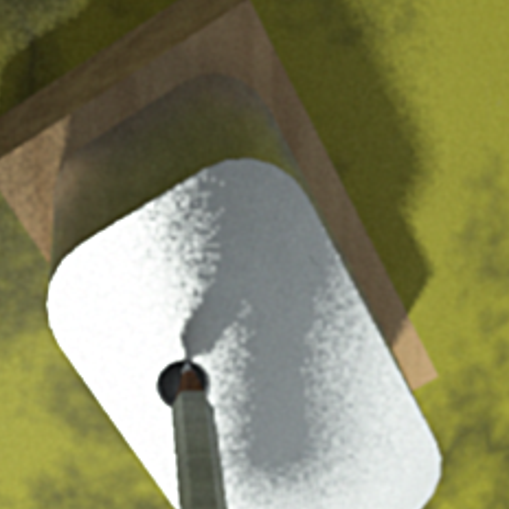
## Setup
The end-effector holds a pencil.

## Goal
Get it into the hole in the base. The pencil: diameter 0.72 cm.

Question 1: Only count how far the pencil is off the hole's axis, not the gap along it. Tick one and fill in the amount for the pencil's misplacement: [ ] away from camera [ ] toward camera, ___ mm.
Toward camera, 4.3 mm

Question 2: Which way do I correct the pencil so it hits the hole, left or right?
left

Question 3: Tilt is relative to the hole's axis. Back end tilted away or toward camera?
away

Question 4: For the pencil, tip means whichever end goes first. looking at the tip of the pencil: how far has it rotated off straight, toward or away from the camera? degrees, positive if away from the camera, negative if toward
-4°

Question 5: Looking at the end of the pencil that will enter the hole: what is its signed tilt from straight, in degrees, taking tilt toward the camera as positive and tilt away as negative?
4°
